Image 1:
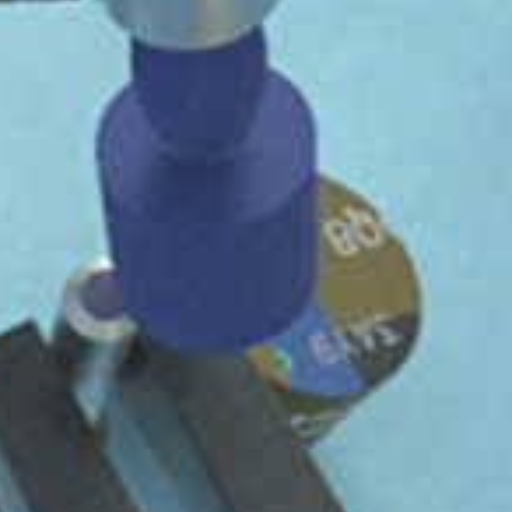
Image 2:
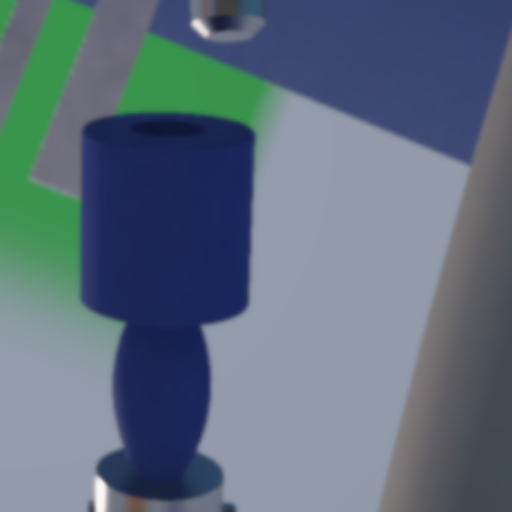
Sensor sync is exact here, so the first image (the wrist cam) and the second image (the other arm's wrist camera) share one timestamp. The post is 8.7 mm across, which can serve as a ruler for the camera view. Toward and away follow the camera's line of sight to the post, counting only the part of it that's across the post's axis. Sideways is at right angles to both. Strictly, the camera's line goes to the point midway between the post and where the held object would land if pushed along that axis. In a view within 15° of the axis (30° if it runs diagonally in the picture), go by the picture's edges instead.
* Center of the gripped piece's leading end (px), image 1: [214, 269]
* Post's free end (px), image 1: [106, 295]
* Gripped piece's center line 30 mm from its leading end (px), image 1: [199, 70]
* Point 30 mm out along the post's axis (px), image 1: [139, 207]
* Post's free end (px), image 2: [228, 36]
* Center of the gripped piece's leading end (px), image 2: [168, 128]
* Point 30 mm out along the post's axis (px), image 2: [235, 290]
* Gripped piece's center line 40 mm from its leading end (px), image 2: [159, 454]
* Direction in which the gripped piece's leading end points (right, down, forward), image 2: [0.00, -0.98, -0.21]
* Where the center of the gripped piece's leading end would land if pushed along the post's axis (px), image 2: [166, 27]
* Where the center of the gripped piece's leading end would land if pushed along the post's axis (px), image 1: [197, 300]

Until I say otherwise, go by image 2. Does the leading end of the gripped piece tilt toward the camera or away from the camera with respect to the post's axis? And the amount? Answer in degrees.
Toward, 21.3°

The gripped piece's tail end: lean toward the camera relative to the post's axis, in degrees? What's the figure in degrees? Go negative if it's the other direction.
-21.3

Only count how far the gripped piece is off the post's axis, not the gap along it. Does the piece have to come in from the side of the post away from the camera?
No

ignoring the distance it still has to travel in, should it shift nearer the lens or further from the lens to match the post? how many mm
further from the lens, 5.8 mm

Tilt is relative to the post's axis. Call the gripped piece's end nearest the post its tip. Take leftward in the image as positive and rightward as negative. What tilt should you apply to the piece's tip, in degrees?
2.9°

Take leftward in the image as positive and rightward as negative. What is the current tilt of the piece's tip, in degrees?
-2.9°

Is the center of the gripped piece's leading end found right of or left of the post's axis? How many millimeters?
Left, 7.2 mm

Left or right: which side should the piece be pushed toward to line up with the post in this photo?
right
